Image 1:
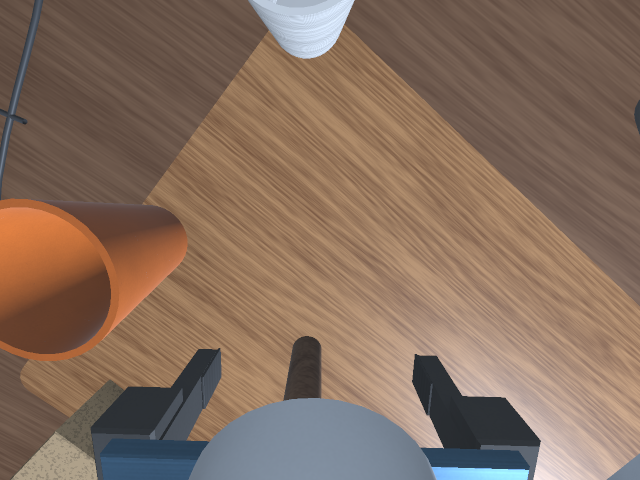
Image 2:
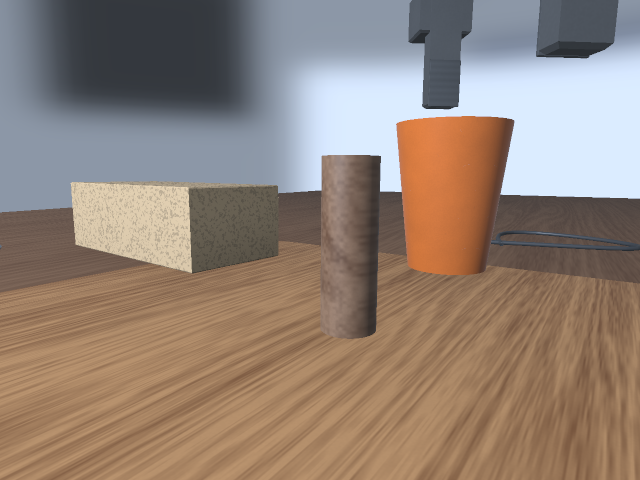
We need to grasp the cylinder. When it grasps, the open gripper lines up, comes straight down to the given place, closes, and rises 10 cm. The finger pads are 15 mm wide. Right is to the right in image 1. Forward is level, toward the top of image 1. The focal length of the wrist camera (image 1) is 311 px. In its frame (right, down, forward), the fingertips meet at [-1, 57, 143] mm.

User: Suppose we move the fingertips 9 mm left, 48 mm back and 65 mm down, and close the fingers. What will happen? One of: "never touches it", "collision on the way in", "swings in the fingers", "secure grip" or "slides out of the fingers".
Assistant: secure grip
